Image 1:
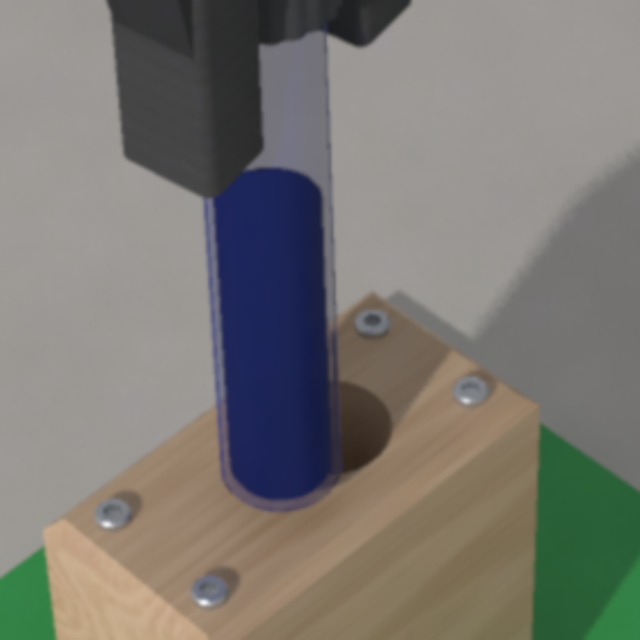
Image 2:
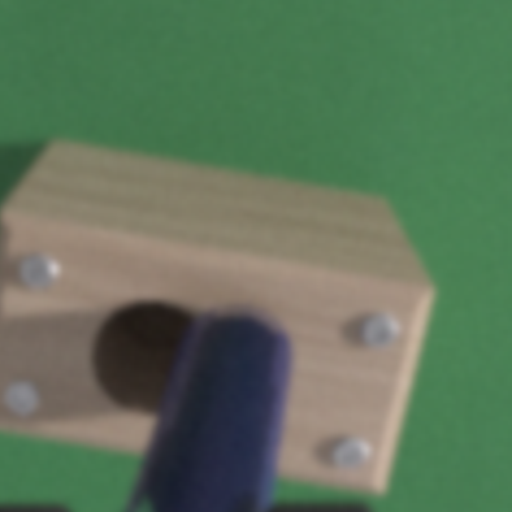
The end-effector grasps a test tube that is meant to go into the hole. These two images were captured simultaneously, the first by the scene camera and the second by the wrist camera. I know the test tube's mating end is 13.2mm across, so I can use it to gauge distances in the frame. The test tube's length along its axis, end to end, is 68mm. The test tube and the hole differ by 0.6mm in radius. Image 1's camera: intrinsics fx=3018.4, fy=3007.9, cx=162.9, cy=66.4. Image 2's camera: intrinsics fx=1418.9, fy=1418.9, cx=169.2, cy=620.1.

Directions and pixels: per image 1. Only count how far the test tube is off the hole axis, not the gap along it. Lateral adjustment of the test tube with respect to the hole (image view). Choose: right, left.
Right
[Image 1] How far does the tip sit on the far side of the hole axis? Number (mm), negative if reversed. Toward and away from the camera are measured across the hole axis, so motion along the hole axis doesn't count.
-8.9
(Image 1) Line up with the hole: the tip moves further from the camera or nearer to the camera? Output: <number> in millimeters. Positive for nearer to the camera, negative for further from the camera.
-8.9
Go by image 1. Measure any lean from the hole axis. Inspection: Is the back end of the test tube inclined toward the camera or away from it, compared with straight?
The back end is inclined 7° away from the camera.
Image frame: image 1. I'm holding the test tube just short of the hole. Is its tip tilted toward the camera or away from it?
Toward the camera.
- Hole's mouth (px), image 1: (327, 426)
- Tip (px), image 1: (281, 474)
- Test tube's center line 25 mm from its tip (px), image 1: (272, 294)
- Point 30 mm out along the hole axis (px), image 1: (321, 232)
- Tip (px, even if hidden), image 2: (237, 354)
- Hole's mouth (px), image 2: (151, 358)
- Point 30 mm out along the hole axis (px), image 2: (136, 442)
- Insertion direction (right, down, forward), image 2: [0.04, -0.45, 0.89]
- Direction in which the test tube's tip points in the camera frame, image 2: [0.13, -0.51, 0.85]
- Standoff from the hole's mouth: 2.3 mm
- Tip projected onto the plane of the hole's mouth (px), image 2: (237, 349)
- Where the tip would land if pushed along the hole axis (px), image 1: (282, 488)
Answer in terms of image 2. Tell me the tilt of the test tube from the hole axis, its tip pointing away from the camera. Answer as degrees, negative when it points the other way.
-5
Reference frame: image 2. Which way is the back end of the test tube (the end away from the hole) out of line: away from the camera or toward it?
Away from the camera
